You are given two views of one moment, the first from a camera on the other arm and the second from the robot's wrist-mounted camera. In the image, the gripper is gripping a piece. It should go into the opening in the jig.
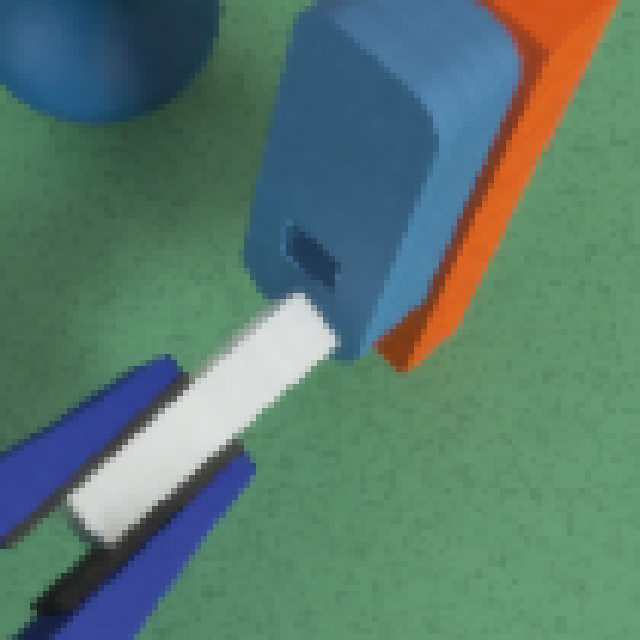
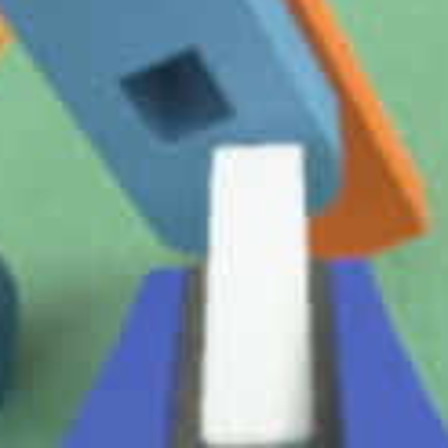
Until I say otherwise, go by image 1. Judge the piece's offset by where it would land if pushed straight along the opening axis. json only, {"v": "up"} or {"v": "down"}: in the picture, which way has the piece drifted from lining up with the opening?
{"v": "down"}

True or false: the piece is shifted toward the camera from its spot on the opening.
False

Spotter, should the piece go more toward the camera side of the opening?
Yes

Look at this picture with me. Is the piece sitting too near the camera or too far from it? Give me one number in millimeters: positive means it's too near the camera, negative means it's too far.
-10 mm

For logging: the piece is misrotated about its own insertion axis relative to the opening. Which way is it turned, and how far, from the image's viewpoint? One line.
clockwise 23.7 degrees

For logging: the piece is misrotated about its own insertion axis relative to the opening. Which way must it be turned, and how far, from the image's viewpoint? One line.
counterclockwise 23.7 degrees
